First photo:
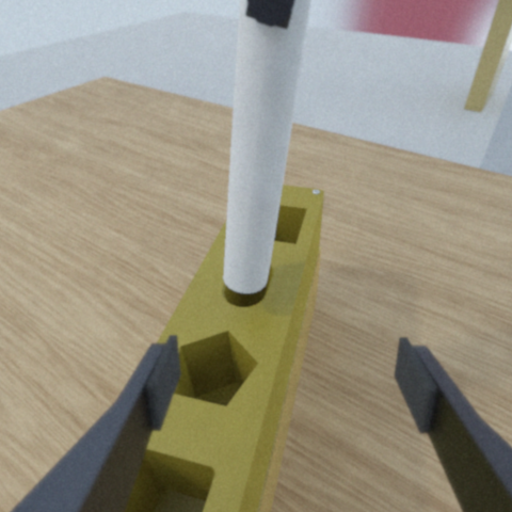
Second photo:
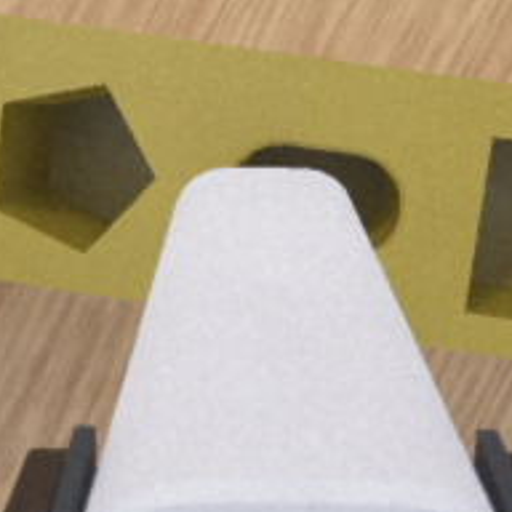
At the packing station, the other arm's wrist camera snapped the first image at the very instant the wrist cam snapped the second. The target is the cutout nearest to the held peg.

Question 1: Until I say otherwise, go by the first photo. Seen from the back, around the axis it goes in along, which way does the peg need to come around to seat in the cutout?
Clockwise
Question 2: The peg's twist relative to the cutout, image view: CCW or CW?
CCW
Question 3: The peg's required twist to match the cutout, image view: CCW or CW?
CW
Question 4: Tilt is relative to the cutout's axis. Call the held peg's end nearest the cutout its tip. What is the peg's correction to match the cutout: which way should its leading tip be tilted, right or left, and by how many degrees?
Right, 8.2 degrees
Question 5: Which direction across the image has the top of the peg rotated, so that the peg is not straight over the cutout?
Right
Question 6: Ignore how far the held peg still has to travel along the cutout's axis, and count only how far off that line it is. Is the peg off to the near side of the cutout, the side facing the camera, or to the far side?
near
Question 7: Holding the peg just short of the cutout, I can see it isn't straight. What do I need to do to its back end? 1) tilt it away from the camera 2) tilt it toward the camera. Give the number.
2
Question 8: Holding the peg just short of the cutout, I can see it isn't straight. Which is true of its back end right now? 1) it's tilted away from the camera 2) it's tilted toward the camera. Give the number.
1
